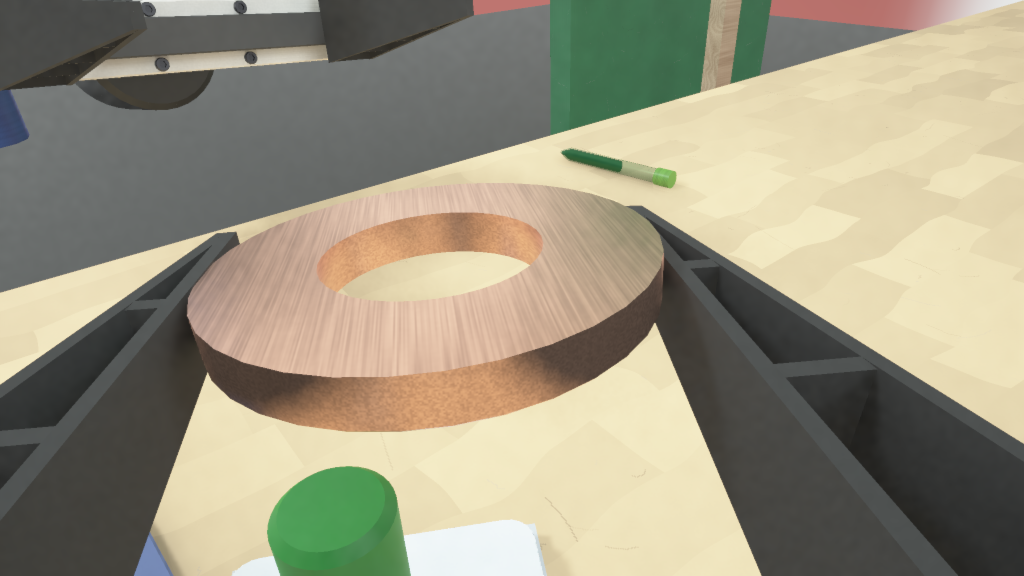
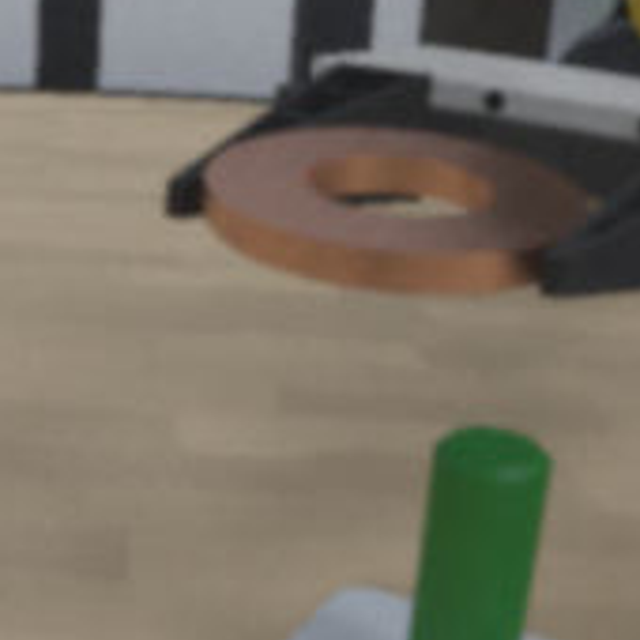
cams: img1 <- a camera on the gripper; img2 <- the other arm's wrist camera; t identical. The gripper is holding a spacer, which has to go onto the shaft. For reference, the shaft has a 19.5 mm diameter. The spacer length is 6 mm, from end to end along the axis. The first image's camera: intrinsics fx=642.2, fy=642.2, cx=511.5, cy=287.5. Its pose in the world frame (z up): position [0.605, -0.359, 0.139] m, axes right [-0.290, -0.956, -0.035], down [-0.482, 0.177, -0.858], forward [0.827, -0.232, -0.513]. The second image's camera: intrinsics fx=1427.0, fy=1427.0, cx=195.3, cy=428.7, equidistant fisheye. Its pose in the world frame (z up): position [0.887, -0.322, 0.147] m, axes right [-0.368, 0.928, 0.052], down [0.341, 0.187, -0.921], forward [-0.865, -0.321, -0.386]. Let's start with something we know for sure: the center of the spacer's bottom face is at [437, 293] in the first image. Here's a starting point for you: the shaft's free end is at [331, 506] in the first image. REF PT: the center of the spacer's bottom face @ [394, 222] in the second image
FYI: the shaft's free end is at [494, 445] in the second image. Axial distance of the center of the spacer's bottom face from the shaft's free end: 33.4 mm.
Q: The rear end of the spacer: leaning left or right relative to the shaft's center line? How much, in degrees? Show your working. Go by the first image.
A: Leading end at [437, 293]
10 mm back along its center line: [427, 223]
If it were straight, that would be at [430, 225]
The difference has a component of 1.4 px left
At about 7.91 px/mm, that's 1.4 / 7.91 = 0.2 mm
Its rear end leans asin(0.2 / 10) = 1° that way, so its leading end points right
Final answer: 1° left
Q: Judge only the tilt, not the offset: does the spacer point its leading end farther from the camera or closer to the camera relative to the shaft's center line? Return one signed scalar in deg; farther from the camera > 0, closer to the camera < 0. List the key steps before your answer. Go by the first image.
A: If it were straight, the spacer would be seen about 59° from end-on
It's seen about 65° from end-on
Its rear end leans 65 - 59 = 6° farther from the camera, so its leading end points closer to the camera
Final answer: -6
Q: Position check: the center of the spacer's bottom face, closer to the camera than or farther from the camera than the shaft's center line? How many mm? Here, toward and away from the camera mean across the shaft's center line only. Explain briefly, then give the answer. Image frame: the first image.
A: The first image: leading end at [437, 293], shaft at [331, 506]
The second image: leading end at [394, 222], shaft at [494, 445]
Let g be the gap along the axis, d the offset away from the first image's camera, and s the offset to the right in the first image
s ≈ 19.7 mm
In the first image it looks 21.6 mm out along the axis: 0.69 g + 0.72 d - 0.1 s = 21.6
In the second image it looks 31.7 mm out along the axis: 0.93 g - 0.37 d + 0.05 s = 31.7
Solving: g = 33.3 mm, d = 0.8 mm
Final answer: 0.8 mm farther
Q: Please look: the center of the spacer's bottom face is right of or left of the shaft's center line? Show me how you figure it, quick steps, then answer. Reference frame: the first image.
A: Leading end at [437, 293], shaft at [331, 506]
Gap along the axis ≈ 33.4 mm
Pushed straight on, it lands at [457, 471]
Its miss has a component of 130.0 px right
Scale that way ≈ 6.58 px/mm
Offset = 130.0 / 6.58 = 19.8 mm
Final answer: right
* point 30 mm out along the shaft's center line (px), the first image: [289, 346]
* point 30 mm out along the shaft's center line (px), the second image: [518, 263]
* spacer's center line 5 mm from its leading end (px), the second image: [397, 191]
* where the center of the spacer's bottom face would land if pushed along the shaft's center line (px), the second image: [374, 423]
